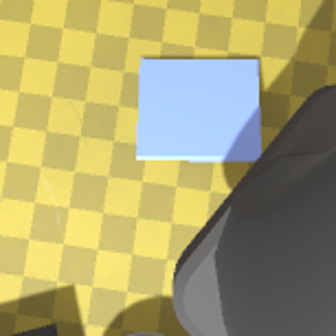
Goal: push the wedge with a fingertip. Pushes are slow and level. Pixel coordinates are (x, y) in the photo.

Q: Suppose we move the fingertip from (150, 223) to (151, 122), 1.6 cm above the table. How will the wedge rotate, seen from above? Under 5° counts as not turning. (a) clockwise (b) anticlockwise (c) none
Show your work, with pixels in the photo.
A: In the photo, it goes mostly up.
The center of mass is at (198, 120).
The push's line passes left of the center of mass.
Pushing up, left of the center of mass, turns it clockwise.
Answer: a
